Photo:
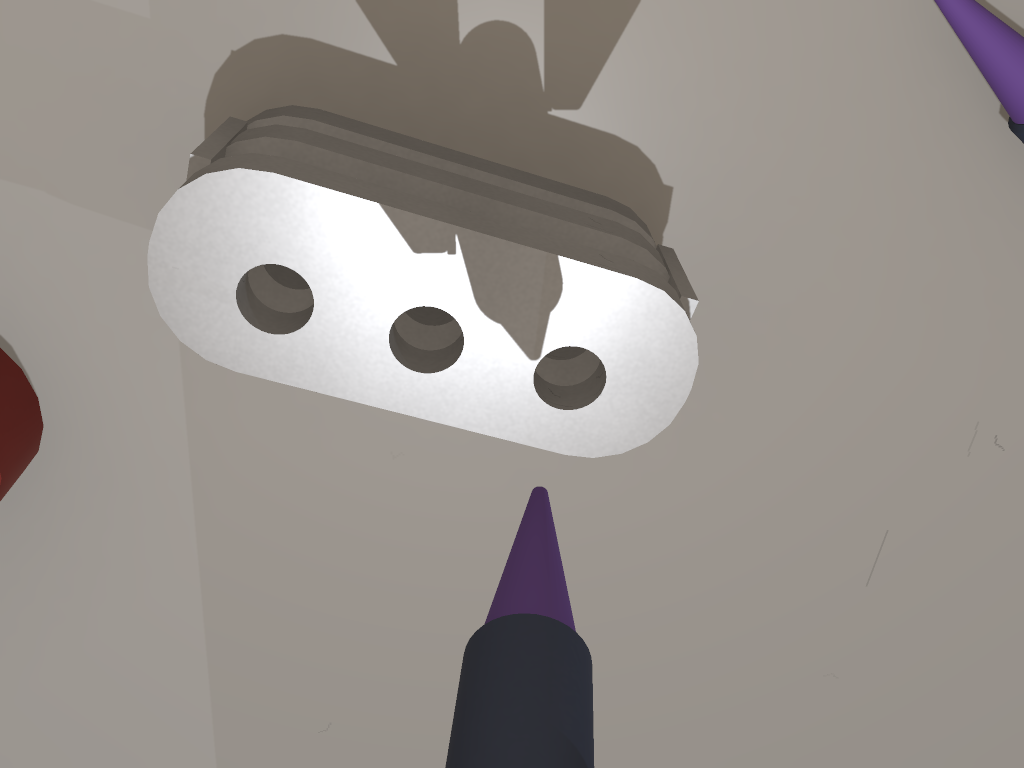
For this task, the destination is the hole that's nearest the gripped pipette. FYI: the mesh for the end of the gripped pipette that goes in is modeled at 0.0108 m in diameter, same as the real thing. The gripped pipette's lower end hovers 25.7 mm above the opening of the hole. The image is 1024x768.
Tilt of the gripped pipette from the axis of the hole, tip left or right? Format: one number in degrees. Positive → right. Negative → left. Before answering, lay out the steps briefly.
Tip at (539, 493)
30 mm back along its center line: (528, 651)
If it were straight, that would be at (553, 664)
The difference has a component of 22.9 px left
At about 9.61 px/mm, that's 22.9 / 9.61 = 2.4 mm
Its rear end leans asin(2.4 / 30) = 5° that way, so its tip points right
Answer: 5
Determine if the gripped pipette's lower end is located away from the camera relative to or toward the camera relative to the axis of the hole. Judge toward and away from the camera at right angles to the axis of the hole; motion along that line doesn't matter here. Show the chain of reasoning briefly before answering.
Tip at (539, 493), hole at (569, 378)
Gap along the axis ≈ 25.7 mm
Pushed straight in, it lands at (531, 396)
Its miss has a component of 12.9 px away from the camera
Scale that way ≈ 5.52 px/mm
Offset = 12.9 / 5.52 = 2.3 mm
Answer: away
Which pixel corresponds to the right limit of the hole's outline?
(606, 374)
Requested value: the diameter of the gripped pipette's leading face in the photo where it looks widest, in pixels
16 px
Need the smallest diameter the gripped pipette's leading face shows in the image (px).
14 px
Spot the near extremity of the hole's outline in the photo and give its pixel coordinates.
(566, 346)
